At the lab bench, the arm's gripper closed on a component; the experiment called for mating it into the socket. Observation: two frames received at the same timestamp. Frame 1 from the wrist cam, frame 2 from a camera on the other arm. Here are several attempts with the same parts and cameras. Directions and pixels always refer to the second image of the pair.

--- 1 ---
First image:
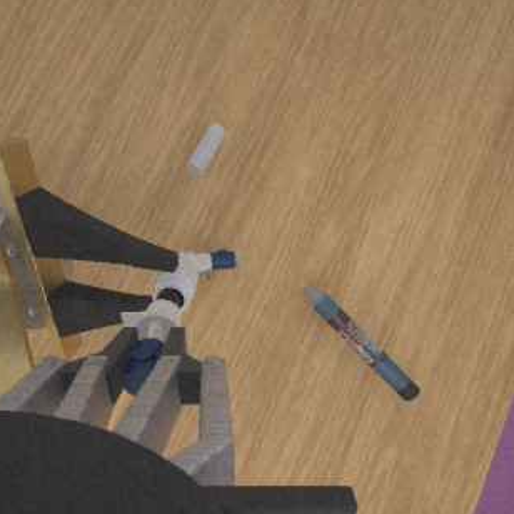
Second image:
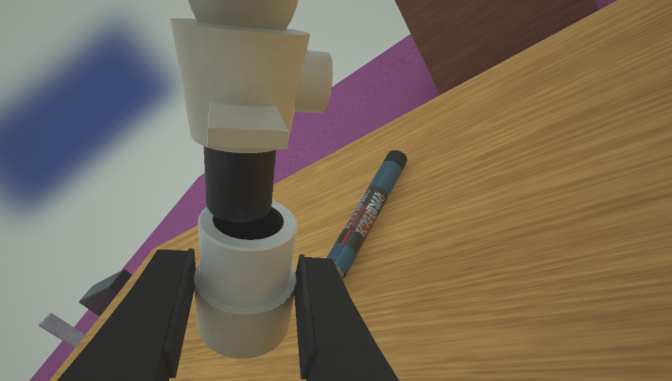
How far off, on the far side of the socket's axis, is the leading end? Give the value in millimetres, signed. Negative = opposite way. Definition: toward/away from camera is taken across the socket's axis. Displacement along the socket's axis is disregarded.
-1
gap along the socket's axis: 3 mm

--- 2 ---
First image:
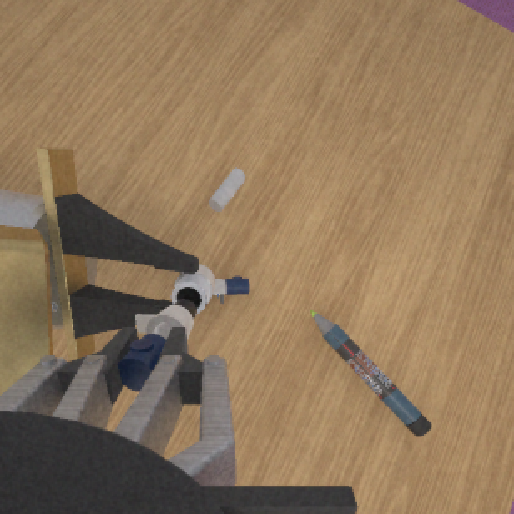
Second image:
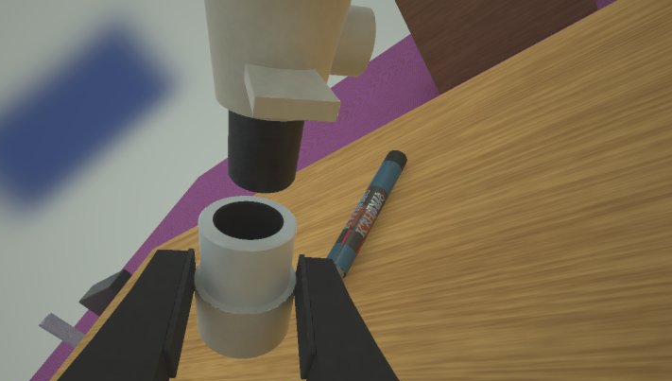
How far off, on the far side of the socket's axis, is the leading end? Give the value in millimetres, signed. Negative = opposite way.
0
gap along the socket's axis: 9 mm

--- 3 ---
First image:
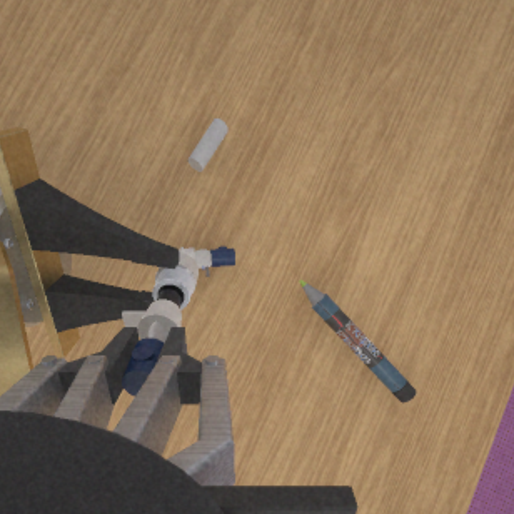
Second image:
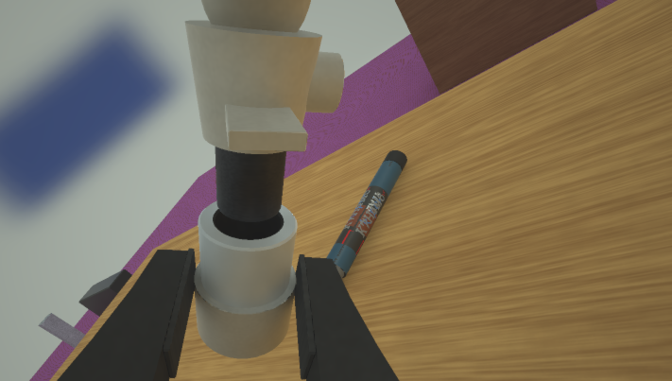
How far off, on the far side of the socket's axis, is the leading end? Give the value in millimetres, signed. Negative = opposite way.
0
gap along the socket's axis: 3 mm
